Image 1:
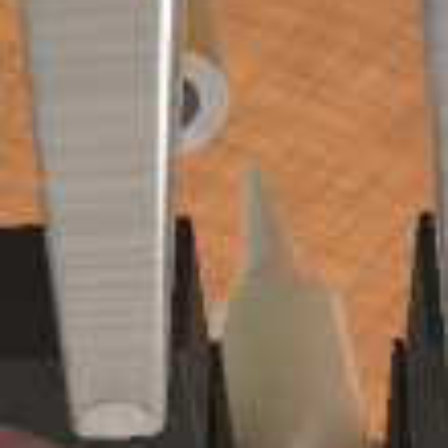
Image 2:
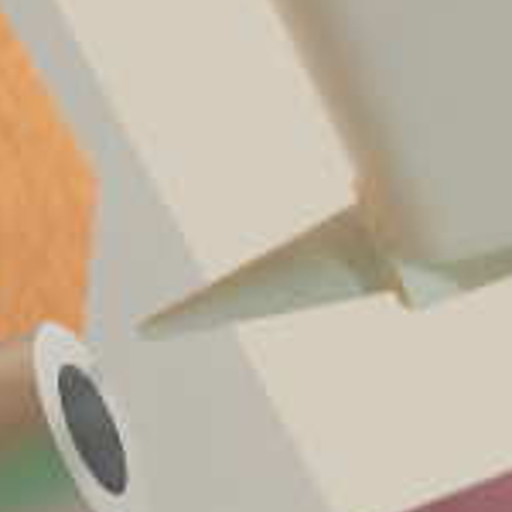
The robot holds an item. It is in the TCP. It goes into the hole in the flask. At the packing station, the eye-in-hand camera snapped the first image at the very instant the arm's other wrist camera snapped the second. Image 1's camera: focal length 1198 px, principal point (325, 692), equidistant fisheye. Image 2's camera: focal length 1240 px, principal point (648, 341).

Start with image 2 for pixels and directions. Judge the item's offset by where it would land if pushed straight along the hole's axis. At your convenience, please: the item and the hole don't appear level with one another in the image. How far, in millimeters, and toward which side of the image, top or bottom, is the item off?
Toward the top, 6.1 mm

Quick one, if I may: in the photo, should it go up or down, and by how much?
Down, 6.1 mm

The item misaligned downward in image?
No

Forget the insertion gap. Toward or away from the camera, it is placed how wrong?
Too far away from the camera

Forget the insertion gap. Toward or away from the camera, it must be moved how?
Toward the camera
